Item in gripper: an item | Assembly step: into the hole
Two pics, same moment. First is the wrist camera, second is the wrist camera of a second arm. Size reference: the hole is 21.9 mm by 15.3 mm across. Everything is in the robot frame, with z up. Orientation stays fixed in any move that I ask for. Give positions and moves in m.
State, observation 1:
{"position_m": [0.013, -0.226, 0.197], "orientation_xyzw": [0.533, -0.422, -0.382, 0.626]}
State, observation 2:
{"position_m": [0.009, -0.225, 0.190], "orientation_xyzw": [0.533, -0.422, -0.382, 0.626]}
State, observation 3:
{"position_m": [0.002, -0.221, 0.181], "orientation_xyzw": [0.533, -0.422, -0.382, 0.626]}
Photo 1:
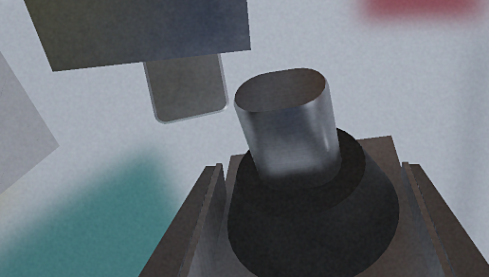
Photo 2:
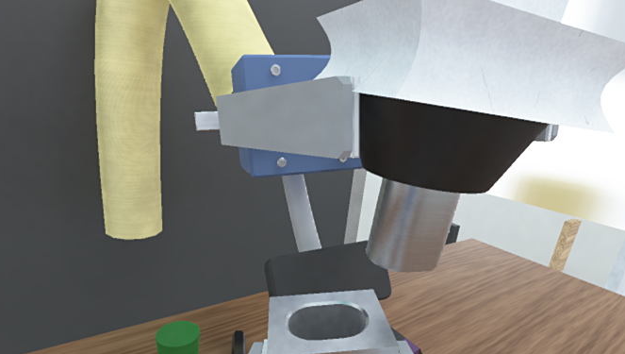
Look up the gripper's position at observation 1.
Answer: [0.013, -0.226, 0.197]
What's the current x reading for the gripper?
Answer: 0.002 m
